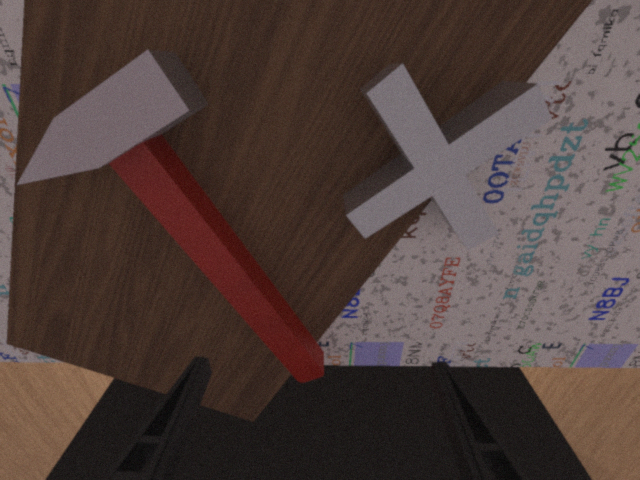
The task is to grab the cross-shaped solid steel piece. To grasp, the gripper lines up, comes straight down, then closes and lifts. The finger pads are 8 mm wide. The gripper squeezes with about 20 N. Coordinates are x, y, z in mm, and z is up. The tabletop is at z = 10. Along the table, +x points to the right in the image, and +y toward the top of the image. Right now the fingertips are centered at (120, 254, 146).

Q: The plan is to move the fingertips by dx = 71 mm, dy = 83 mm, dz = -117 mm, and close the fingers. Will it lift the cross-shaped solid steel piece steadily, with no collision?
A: No.

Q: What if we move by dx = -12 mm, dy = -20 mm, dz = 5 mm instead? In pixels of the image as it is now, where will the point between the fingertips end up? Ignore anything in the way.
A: (289, 411)

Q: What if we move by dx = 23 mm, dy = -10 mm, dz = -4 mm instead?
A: (380, 376)
